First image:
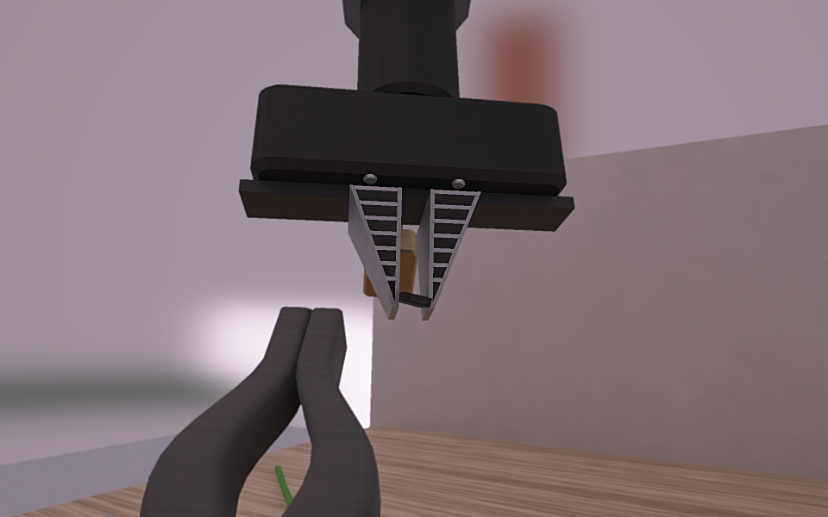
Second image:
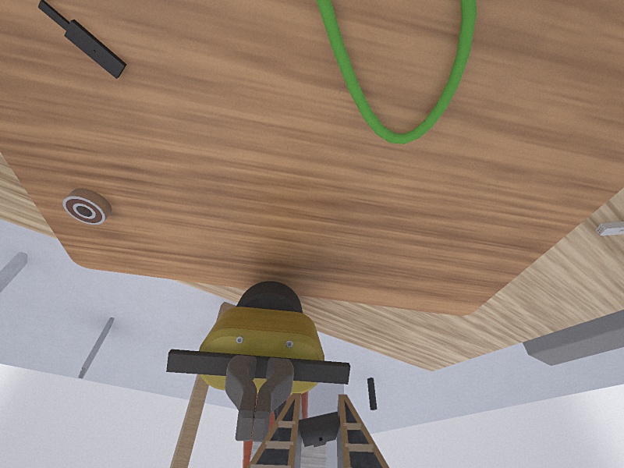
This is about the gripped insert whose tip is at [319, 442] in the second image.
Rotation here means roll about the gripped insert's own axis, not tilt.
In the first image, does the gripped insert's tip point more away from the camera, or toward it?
toward
